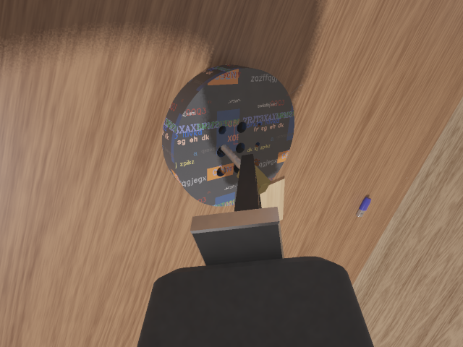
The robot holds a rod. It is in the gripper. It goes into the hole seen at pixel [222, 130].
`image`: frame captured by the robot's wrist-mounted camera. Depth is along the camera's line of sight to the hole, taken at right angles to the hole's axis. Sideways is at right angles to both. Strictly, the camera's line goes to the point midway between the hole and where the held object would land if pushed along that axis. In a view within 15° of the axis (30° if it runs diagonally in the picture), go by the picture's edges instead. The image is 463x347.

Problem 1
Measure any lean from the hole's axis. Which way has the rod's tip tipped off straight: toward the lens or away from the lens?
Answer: Toward the lens, by 19°.
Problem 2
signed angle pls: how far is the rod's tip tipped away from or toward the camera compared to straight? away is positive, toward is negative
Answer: -19°
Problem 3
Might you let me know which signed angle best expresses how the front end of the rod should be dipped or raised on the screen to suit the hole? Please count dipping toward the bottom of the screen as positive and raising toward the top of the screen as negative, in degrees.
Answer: +12°
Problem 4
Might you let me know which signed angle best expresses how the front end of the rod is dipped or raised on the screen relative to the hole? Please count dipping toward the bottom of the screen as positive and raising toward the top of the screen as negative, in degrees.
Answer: -12°
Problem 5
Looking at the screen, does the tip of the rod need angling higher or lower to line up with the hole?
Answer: Lower
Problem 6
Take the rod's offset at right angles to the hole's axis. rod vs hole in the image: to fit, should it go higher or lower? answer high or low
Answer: high
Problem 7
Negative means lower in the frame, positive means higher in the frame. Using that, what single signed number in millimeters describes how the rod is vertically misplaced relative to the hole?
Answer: -9.3 mm
